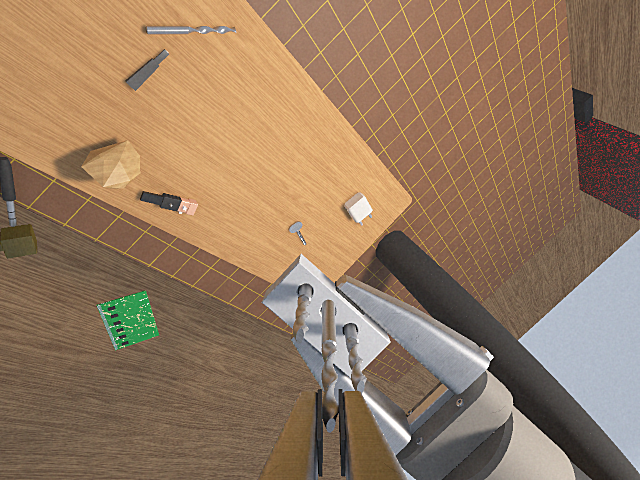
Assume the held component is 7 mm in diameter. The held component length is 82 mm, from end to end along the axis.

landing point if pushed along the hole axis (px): (328, 299)
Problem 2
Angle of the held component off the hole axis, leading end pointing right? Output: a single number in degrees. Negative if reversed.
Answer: 1
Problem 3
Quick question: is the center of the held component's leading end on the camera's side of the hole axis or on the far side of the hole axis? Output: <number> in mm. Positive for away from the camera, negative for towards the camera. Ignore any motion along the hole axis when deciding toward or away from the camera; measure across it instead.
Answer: -7
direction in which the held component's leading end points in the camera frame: [0.00, -0.38, 0.92]
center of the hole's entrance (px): (328, 311)
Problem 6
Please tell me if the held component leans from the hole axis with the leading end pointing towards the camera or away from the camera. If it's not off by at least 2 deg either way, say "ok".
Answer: towards
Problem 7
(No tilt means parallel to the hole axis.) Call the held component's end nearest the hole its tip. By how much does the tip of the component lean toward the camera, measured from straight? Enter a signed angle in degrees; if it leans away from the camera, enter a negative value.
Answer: 13°
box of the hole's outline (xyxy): [320, 303, 335, 318]
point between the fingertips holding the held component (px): (330, 406)
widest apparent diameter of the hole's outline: 16 px
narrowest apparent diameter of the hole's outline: 15 px
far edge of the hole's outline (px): (328, 318)
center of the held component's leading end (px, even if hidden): (328, 304)
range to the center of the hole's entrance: 23.5 cm
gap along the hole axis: 8 mm
